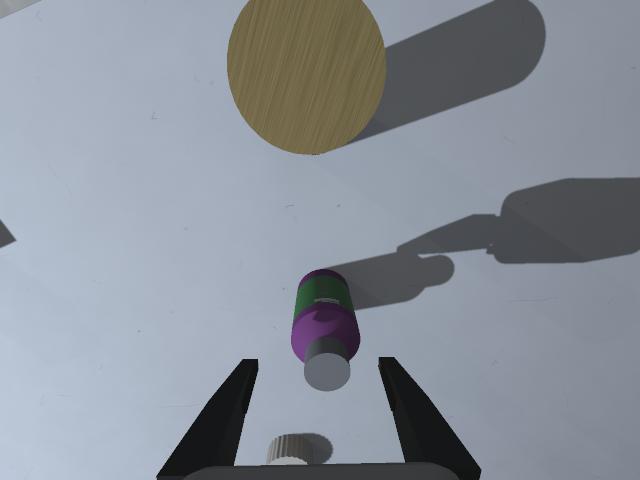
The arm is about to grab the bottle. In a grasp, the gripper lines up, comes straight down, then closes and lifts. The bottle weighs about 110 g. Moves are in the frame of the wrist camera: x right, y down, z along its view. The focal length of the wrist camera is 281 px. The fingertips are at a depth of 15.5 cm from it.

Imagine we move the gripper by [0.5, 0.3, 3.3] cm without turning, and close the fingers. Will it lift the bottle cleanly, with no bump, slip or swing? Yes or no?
Yes
